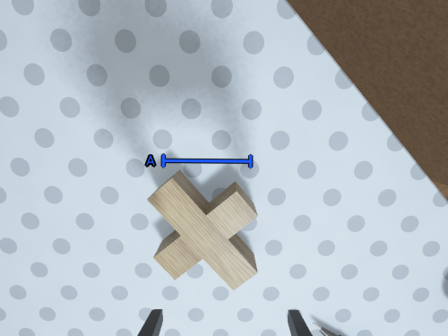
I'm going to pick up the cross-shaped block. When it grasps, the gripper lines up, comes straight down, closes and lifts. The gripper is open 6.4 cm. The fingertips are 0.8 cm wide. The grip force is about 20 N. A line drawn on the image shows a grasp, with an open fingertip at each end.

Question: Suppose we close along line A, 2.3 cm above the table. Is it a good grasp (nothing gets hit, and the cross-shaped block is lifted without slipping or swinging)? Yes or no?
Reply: No
